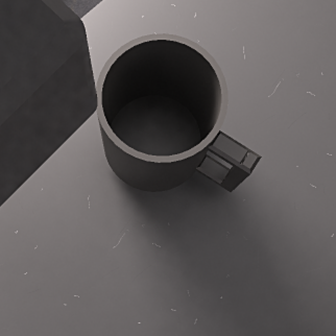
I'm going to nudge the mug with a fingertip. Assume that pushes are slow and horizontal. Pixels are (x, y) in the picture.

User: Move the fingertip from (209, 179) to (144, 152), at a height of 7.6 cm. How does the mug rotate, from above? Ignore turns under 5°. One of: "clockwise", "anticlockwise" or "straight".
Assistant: clockwise
